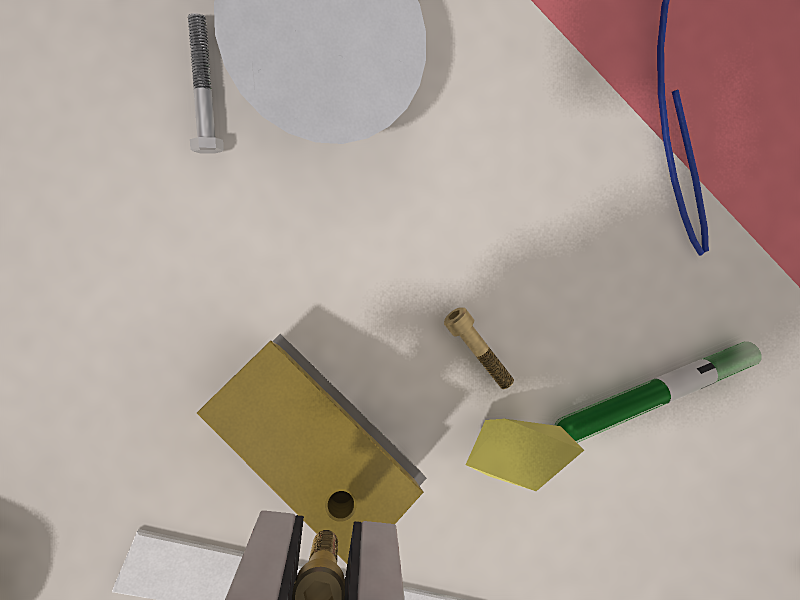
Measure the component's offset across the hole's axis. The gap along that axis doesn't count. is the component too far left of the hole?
yes

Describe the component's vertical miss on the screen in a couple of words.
Too far down
